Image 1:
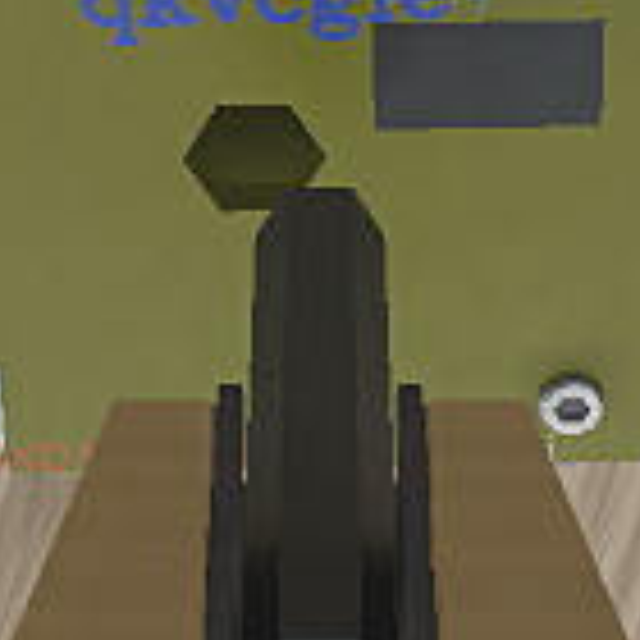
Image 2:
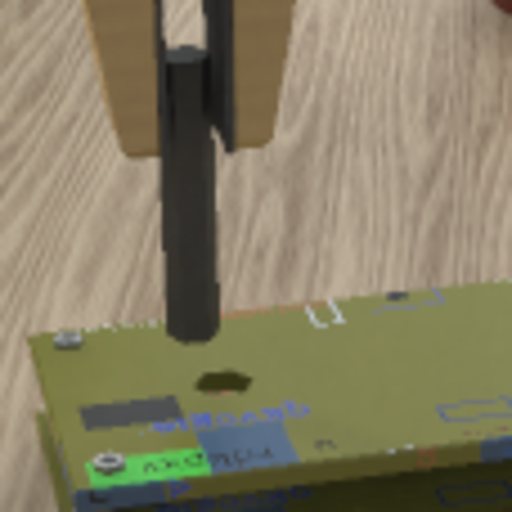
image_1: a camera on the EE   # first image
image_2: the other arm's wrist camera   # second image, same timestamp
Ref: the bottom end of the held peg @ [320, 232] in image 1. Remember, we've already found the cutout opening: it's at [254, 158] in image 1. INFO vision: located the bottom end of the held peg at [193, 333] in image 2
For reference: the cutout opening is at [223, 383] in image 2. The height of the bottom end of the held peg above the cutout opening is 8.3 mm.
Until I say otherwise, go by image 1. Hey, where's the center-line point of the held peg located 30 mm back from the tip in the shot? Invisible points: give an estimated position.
[320, 548]
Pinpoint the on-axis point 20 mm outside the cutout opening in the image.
[248, 350]
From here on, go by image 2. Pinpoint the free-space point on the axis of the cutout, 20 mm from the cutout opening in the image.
[218, 253]
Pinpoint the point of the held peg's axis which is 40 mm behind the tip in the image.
[183, 60]
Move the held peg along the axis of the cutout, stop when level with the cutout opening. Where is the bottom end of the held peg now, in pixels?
[196, 386]
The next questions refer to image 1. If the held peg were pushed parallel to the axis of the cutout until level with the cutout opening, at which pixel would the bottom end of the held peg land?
[319, 158]
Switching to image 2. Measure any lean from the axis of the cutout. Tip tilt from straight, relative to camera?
2° away from the camera.
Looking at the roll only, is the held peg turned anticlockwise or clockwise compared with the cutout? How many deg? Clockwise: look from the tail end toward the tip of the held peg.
Clockwise, 1°
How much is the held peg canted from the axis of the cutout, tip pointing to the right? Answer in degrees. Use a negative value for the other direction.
0
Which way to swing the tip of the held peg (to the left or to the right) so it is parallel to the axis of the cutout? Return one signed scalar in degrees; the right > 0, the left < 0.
0
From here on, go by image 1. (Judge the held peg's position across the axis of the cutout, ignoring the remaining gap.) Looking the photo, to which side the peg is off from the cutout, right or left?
Right
